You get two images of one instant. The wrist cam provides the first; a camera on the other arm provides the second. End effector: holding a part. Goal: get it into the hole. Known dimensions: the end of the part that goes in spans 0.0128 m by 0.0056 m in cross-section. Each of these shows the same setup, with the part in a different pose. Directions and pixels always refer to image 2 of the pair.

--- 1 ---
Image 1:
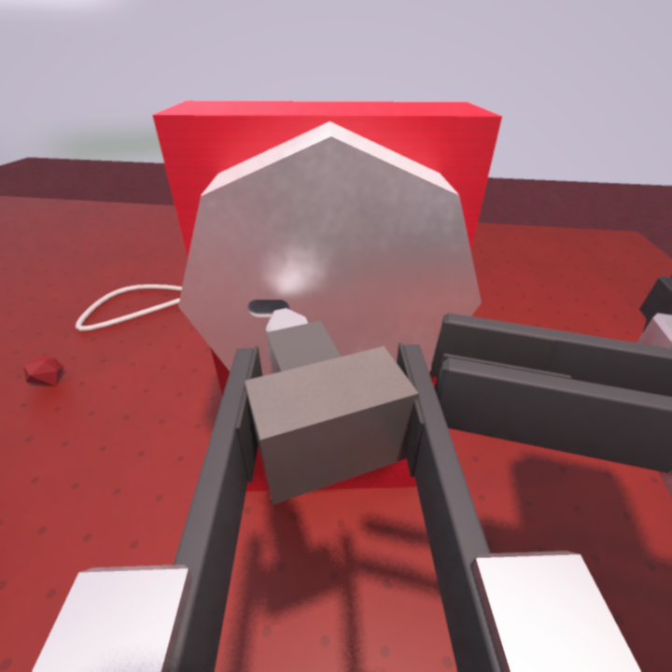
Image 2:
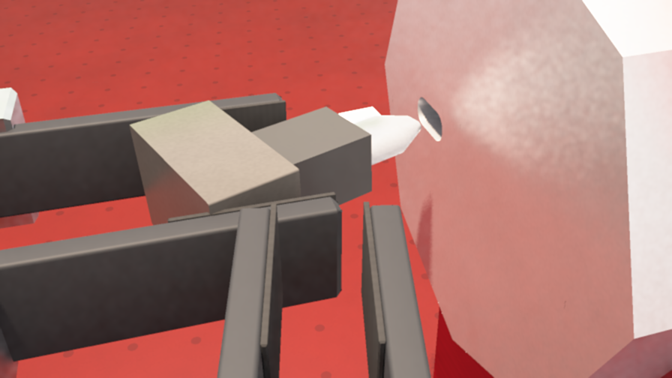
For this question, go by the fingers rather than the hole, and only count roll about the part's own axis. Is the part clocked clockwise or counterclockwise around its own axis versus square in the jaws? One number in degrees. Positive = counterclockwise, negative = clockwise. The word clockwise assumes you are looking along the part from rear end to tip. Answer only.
0
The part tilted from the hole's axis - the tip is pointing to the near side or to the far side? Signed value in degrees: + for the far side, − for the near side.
16
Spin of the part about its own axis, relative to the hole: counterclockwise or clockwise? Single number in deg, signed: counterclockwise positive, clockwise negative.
1
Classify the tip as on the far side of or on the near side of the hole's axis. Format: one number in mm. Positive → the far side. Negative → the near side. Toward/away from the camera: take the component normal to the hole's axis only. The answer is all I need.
-5.3
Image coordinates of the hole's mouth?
(429, 118)

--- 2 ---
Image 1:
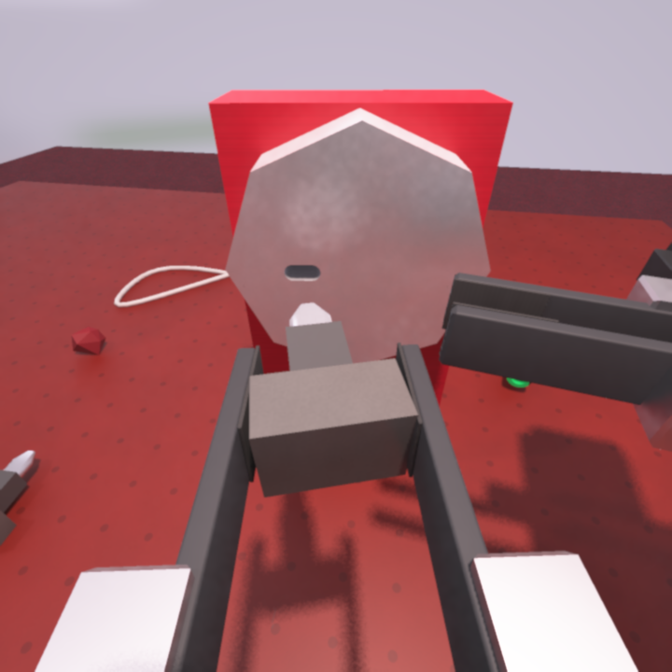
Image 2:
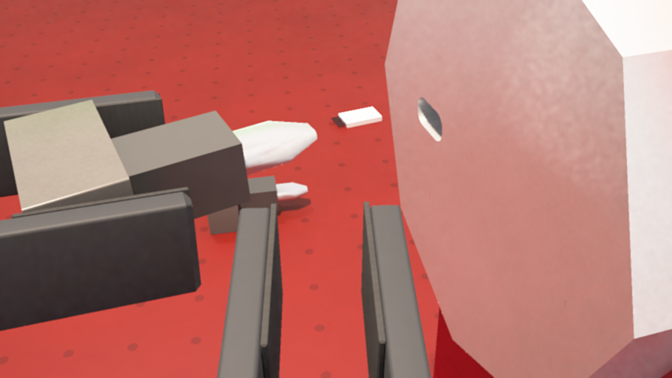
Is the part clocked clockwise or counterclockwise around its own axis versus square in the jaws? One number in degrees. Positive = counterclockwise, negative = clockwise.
0
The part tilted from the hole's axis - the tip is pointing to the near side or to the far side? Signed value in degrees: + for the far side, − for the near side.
8
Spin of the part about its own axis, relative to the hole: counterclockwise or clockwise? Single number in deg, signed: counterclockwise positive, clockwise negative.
0
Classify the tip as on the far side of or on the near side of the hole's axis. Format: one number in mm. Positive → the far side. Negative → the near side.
-5.9
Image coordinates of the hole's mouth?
(429, 118)

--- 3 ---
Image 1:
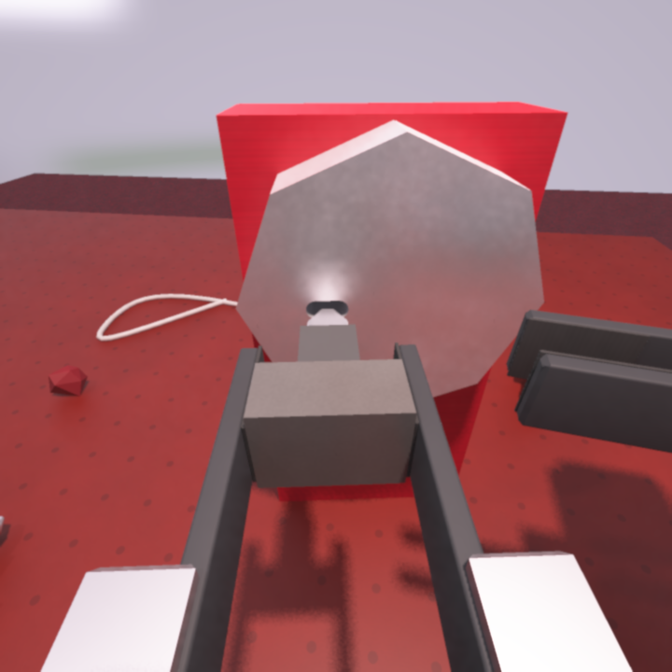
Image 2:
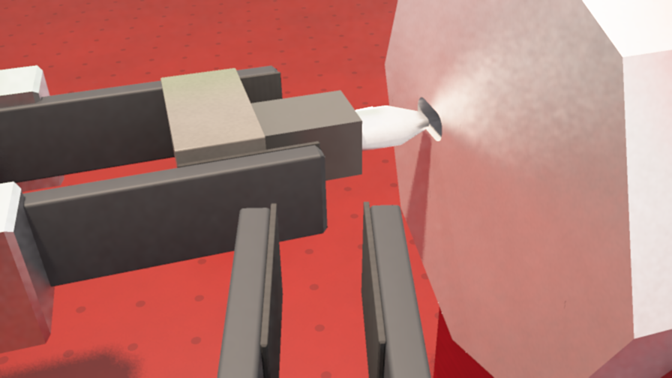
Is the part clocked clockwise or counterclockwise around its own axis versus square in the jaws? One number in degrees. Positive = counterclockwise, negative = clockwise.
0
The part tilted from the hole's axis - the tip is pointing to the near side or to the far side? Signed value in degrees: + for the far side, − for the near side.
0
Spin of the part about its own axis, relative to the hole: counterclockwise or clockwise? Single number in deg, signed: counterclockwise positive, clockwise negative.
0
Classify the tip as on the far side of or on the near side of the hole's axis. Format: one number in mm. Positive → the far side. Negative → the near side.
0.0
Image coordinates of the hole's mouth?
(429, 118)
